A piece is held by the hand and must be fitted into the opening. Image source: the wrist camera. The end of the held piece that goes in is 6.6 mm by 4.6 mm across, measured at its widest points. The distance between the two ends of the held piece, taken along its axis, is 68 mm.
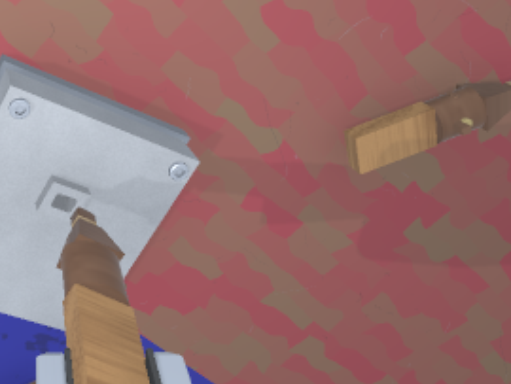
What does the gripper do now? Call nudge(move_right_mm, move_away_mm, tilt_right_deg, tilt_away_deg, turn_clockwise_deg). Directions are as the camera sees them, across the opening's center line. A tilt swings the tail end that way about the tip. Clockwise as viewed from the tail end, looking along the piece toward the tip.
nudge(-4.4, -1.5, 6, 3, -2)

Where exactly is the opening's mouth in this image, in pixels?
(64, 203)

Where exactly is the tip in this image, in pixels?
(81, 212)

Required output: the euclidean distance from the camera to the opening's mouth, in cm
18.0 cm

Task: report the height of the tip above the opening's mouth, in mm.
5.3

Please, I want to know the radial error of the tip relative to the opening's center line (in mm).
4.6
